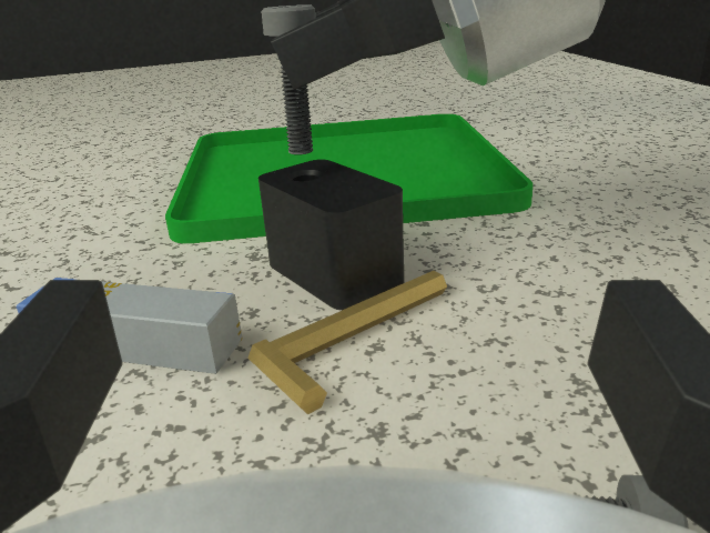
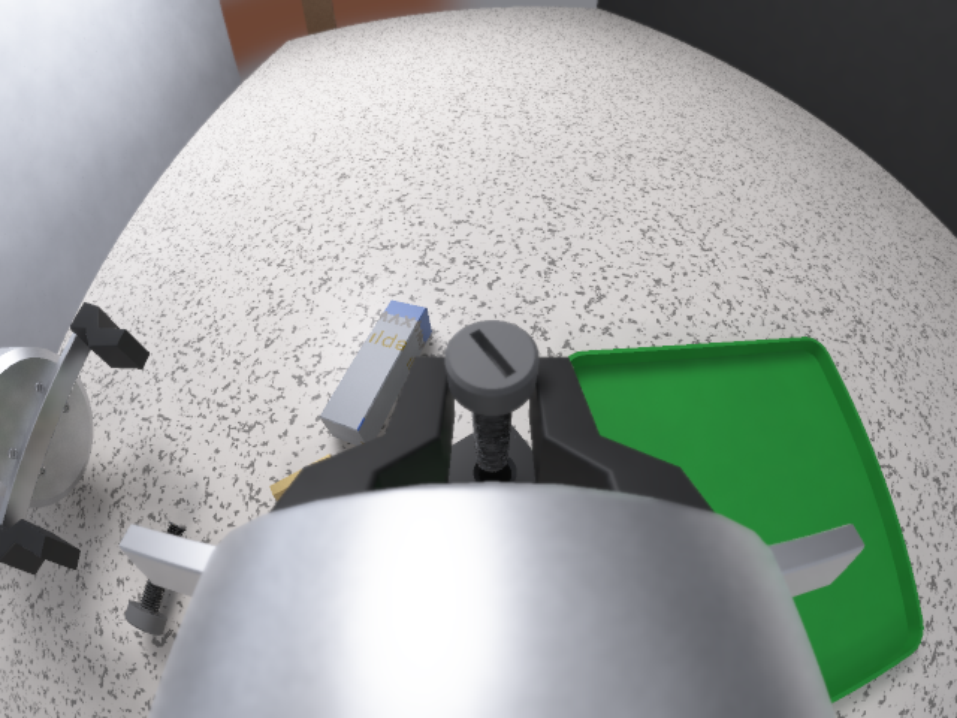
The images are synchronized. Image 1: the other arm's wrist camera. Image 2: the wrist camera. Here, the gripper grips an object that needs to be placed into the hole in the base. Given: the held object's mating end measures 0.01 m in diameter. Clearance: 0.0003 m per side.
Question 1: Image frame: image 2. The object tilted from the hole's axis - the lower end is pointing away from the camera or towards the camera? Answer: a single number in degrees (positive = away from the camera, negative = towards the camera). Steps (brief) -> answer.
If it were straight, the object would be seen about 24° from end-on
It's seen about 23° from end-on
Its tail end leans 24 - 23 = 1° towards the camera, so its lower end points away from the camera
Answer: +1
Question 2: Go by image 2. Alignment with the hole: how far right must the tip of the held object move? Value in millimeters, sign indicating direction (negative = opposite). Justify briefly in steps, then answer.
Lower end at (491, 457), hole at (495, 472)
Gap along the axis ≈ 10.0 mm
Pushed straight in, it lands at (492, 469)
Its miss has a component of 2.1 px left
Scale that way ≈ 3.13 px/mm
Offset = 2.1 / 3.13 = 0.7 mm
Answer: +0.7
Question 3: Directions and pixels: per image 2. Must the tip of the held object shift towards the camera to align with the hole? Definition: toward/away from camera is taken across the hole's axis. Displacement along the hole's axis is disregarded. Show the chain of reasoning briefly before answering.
Image 2: lower end at (491, 457), hole at (495, 472)
Image 1: lower end at (300, 151), hole at (305, 175)
Let g be the gap along the axis, d the offset away from image 2's camera, and s the offset to the right in image 2
s ≈ -0.7 mm
In image 2 it looks 4.5 mm out along the axis: 0.37 g + 0.93 d + 0.01 s = 4.5
In image 1 it looks 9.2 mm out along the axis: 0.95 g - 0.01 d + 0.32 s = 9.2
Solving: g = 9.9 mm, d = 0.9 mm
Answer: yes
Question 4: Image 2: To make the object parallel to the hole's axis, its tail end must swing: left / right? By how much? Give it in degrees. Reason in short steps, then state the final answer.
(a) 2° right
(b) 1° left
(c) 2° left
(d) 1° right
Lower end at (491, 457)
50 mm back along its center line: (491, 359)
If it were straight, that would be at (484, 357)
The difference has a component of 7.5 px right
At about 4.95 px/mm, that's 7.5 / 4.95 = 1.5 mm
Its tail end leans asin(1.5 / 50) = 2° that way, so its lower end points left
Answer: c
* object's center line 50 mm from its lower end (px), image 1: (288, 13)
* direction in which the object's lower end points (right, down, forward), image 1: [0.05, 0.90, 0.43]
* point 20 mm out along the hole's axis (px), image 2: (493, 445)
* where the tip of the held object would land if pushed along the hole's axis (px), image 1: (303, 176)
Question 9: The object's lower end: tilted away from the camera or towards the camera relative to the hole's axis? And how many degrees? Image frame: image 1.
towards, 2°
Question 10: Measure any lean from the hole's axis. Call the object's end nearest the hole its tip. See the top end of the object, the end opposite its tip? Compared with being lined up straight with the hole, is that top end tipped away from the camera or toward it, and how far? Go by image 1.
Away from the camera, 2 degrees.
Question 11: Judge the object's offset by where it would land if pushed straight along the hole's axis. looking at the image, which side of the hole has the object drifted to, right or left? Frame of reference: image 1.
left
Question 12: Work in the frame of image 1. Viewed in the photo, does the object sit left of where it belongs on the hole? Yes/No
Yes
